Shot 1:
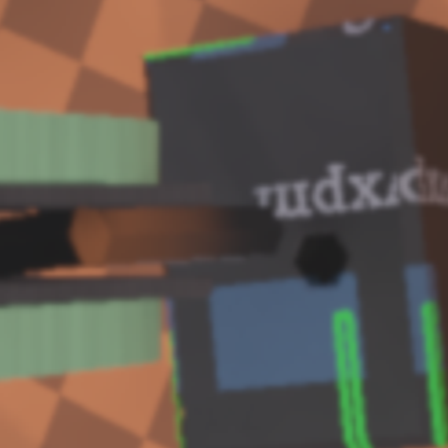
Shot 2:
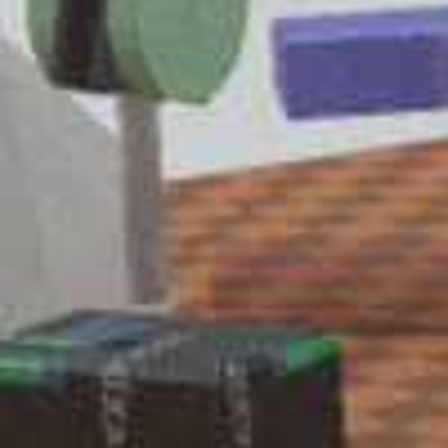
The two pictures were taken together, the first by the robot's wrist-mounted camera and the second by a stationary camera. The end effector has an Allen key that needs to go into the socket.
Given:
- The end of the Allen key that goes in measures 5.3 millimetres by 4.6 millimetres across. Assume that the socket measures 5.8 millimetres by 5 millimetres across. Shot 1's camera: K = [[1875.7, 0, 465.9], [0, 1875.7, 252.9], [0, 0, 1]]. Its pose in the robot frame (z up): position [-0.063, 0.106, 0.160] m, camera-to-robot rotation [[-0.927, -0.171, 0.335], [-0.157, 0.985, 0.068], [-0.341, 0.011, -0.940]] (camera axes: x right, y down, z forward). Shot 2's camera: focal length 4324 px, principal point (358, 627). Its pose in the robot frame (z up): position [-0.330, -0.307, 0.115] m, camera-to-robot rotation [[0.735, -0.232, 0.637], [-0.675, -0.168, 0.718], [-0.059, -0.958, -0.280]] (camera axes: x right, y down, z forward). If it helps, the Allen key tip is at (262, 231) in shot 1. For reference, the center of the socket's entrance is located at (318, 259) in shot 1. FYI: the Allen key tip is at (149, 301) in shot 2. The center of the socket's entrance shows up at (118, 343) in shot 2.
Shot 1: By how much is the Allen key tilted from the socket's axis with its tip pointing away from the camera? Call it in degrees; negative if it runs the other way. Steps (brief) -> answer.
If it were straight, the Allen key would be seen about 26° from end-on
It's seen about 29° from end-on
Its back end leans 29 - 26 = 3° farther from the camera, so its tip points closer to the camera
Answer: -3
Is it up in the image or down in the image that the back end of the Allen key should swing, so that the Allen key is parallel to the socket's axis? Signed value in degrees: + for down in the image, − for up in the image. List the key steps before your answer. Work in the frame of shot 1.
Tip at (262, 231)
30 mm back along its center line: (79, 238)
If it were straight, that would be at (93, 231)
The difference has a component of 7.2 px down in the image
At about 12.62 px/mm, that's 7.2 / 12.62 = 0.6 mm
Its back end leans asin(0.6 / 30) = 1° that way, so its tip points up in the image
Answer: -1
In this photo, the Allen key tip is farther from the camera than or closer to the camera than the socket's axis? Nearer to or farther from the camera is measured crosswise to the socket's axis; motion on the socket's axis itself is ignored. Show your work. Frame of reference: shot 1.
Shot 1: tip at (262, 231), socket at (318, 259)
Shot 2: tip at (149, 301), socket at (118, 343)
Let g be the gap along the axis, d the offset away from shot 1's camera, and s the offset downward in shot 1
s ≈ -2.8 mm
In shot 1 it looks 5.2 mm out along the axis: 0.41 g + 0.91 d + 0.02 s = 5.2
In shot 2 it looks 5.1 mm out along the axis: 0.98 g + 0.16 d + 0.14 s = 5.1
Solving: g = 5.0 mm, d = 3.5 mm
Answer: farther
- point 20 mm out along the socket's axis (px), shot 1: (222, 263)
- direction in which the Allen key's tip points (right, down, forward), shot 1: [0.38, -0.03, 0.92]
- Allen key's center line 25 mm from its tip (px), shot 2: (137, 107)
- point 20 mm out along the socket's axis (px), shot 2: (106, 190)
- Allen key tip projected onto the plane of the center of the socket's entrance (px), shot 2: (152, 339)
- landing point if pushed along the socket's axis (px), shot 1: (285, 231)
